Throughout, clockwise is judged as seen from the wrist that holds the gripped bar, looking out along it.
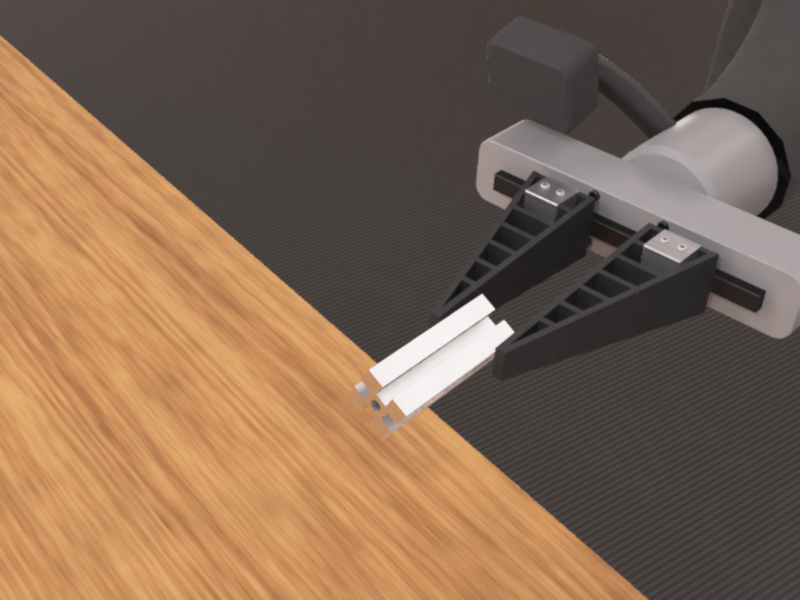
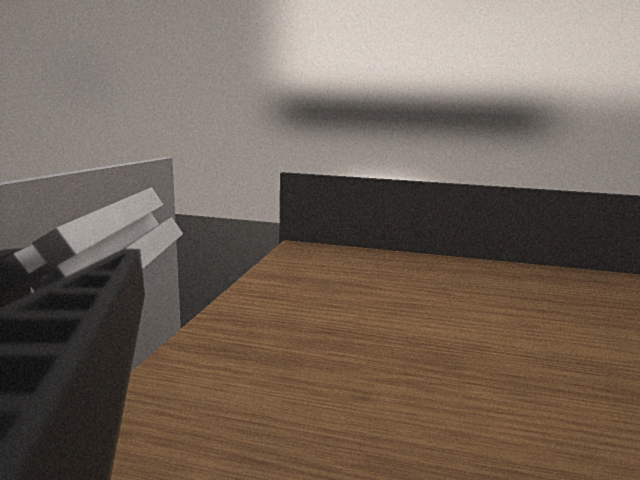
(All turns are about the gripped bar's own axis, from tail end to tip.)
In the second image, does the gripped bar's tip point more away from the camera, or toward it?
Away
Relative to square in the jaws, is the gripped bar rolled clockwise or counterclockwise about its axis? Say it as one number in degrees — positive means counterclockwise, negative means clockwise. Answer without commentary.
+29.6
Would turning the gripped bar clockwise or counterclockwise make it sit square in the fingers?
Clockwise
